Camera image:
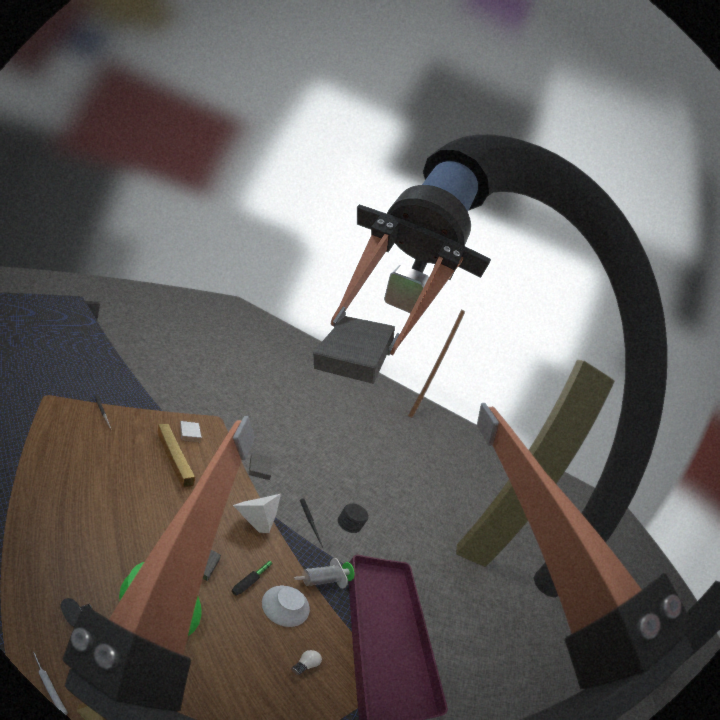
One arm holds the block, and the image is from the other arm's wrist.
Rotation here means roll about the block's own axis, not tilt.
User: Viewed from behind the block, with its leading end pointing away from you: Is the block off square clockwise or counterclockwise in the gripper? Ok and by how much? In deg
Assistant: clockwise, 13 degrees
